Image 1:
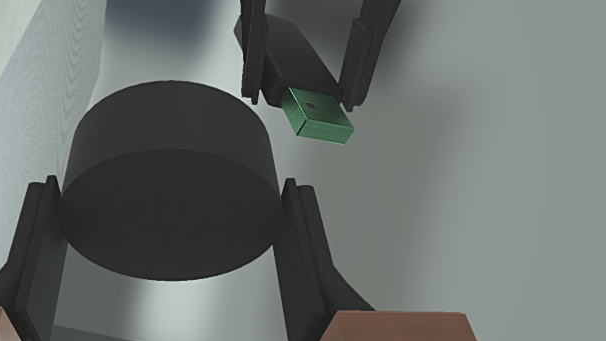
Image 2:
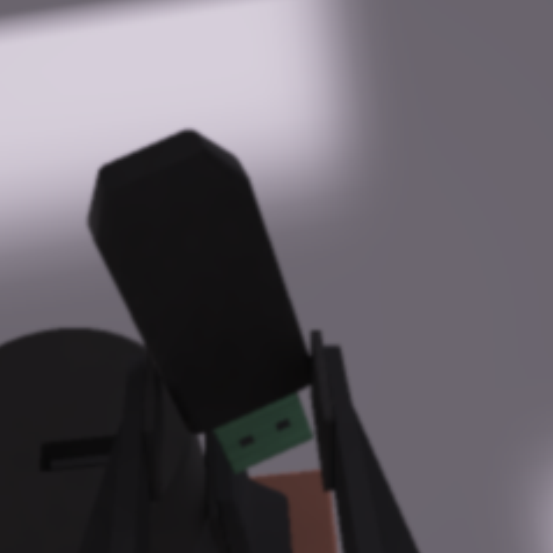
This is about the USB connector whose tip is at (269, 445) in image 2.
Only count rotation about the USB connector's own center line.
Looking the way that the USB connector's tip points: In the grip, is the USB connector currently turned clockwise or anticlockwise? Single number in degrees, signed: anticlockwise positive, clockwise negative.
17
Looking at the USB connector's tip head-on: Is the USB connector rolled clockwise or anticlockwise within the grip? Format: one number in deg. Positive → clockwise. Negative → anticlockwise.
17
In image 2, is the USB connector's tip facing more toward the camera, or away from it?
away
